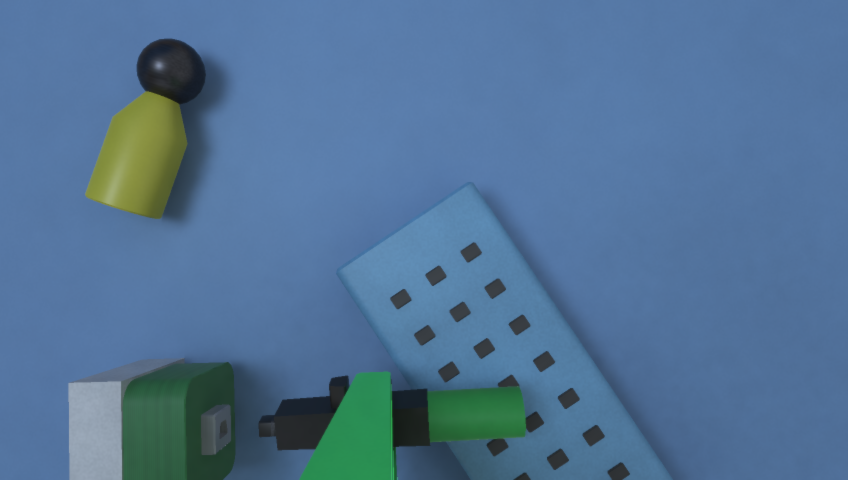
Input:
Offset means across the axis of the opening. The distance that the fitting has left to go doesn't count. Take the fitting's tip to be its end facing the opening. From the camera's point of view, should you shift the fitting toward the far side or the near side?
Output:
The far side
